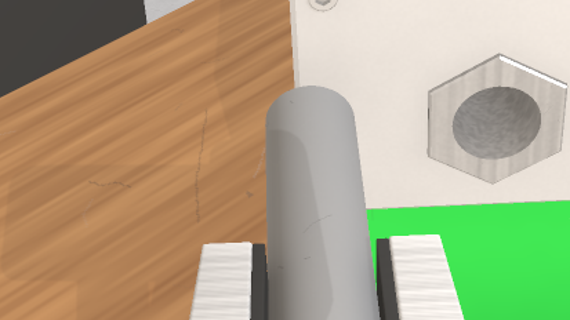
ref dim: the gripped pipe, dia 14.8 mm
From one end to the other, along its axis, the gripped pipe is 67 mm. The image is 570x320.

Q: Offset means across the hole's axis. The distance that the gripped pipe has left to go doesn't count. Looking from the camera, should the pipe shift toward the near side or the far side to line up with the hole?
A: Far side
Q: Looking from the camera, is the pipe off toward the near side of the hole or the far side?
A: Near side
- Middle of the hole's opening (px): (496, 123)
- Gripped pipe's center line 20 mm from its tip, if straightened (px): (313, 195)
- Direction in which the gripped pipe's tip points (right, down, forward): [0.03, -0.59, 0.81]
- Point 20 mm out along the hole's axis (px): (517, 193)
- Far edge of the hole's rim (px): (500, 158)
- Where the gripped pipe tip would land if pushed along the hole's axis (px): (308, 94)
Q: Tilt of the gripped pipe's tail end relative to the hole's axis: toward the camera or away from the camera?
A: Away
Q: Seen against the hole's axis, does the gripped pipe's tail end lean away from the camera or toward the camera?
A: Away
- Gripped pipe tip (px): (309, 122)
